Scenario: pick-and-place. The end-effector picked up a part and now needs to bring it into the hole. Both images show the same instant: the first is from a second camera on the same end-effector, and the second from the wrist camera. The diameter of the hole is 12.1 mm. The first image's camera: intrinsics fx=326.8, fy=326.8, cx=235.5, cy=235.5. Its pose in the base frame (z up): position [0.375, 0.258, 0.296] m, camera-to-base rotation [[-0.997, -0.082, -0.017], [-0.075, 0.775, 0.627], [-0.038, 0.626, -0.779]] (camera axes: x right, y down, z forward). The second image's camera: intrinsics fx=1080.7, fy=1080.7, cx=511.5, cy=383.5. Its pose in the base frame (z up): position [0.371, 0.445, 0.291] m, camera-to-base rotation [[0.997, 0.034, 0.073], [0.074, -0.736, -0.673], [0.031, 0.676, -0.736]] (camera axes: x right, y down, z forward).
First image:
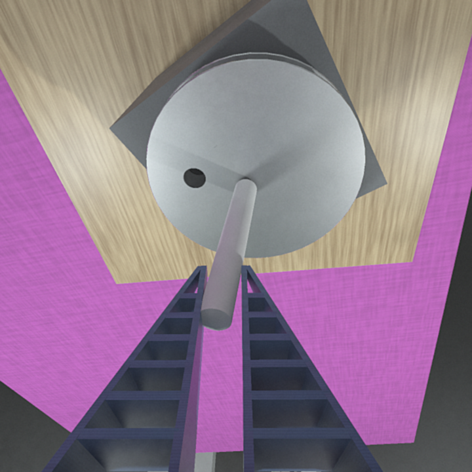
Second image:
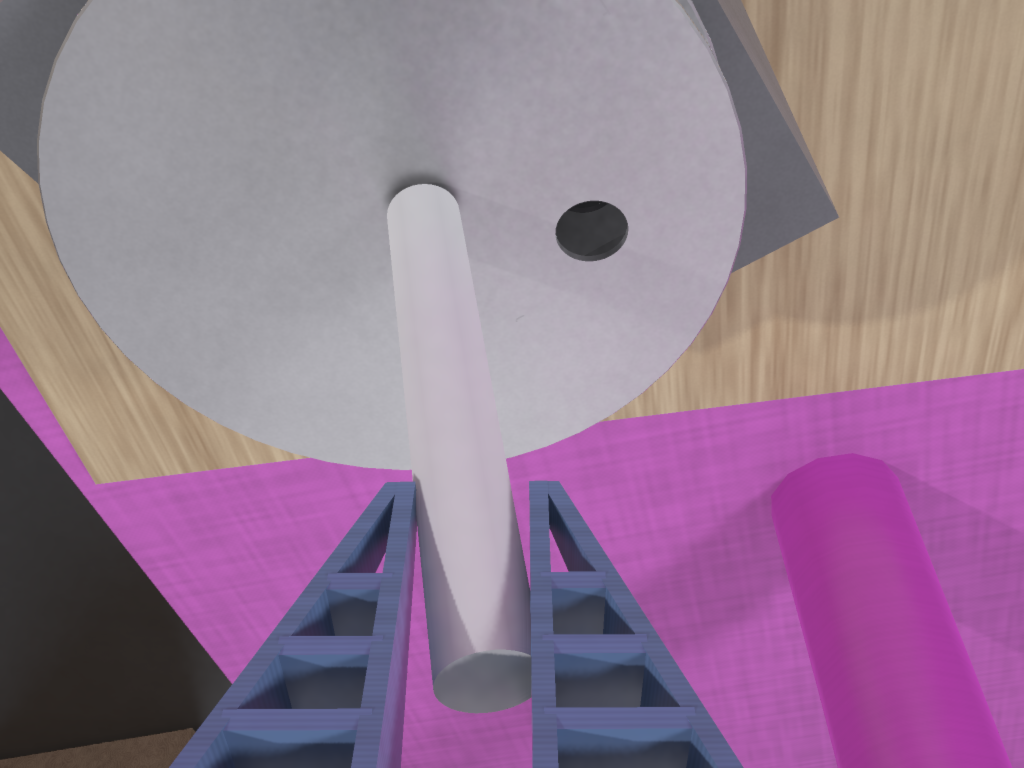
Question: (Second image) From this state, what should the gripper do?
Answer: Swing the part's rear end 6° to the left, pivoting on its tip. Move the part 27 mm to the right and 6 mm away from the viewer. Then push it straight in.
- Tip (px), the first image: [245, 188]
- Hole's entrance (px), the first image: [194, 178]
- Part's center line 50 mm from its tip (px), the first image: [231, 250]
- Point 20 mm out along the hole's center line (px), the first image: [188, 198]
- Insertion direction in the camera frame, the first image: [0.04, -0.63, 0.78]
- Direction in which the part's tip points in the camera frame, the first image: [0.15, -0.62, 0.77]
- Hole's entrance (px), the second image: [591, 231]
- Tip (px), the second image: [423, 215]
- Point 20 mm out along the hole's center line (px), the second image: [603, 307]
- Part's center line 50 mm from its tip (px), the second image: [454, 436]
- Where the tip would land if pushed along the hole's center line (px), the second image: [423, 209]
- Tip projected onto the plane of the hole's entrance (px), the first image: [246, 187]
